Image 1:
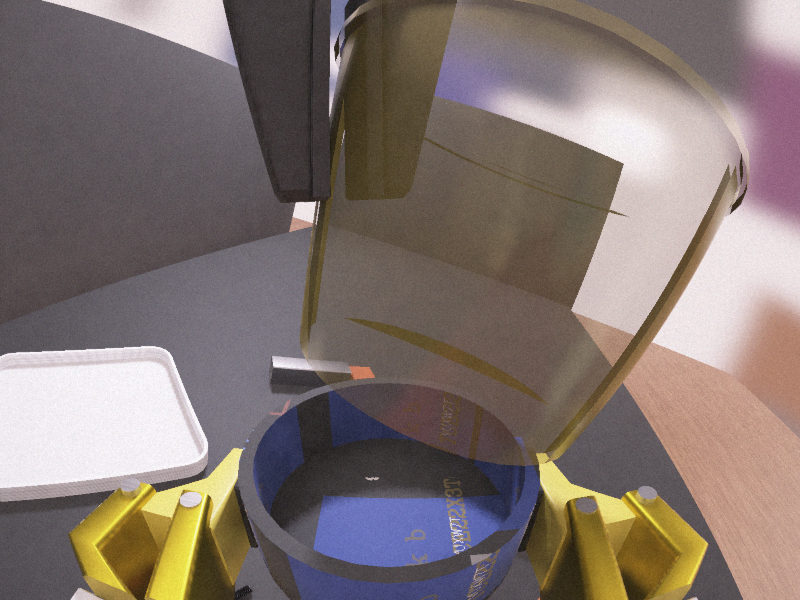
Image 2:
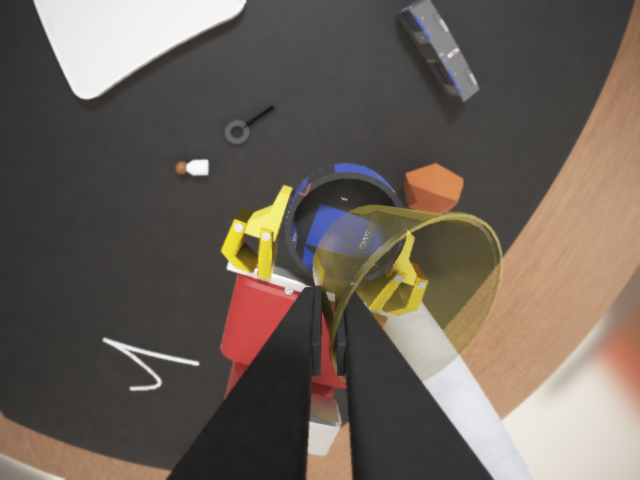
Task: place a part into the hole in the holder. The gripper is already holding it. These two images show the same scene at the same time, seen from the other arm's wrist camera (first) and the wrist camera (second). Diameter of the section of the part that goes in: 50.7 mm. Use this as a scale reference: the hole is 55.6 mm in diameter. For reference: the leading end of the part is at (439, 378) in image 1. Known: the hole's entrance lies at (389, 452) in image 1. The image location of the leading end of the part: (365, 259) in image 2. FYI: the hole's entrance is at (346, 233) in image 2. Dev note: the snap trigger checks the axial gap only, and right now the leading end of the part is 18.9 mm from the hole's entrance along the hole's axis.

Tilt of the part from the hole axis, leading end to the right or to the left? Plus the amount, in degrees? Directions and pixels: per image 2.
left, 21°

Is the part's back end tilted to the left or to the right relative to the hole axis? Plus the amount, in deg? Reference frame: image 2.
right, 21°

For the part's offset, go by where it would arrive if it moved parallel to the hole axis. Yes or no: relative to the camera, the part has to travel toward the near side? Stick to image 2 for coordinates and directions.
Yes

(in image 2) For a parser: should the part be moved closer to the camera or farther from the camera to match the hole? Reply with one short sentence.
It should be moved closer to the camera.

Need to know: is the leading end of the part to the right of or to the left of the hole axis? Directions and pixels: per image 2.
right

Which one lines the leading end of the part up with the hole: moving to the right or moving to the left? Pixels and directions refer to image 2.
left
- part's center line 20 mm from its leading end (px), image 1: (483, 273)
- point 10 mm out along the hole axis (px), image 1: (389, 413)
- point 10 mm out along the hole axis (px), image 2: (348, 241)
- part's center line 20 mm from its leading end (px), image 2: (389, 280)
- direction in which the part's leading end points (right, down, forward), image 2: [-0.35, -0.37, 0.86]
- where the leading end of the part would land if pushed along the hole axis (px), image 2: (361, 241)
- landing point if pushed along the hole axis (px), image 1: (432, 458)

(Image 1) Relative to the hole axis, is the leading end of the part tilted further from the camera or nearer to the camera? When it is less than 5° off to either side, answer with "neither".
nearer
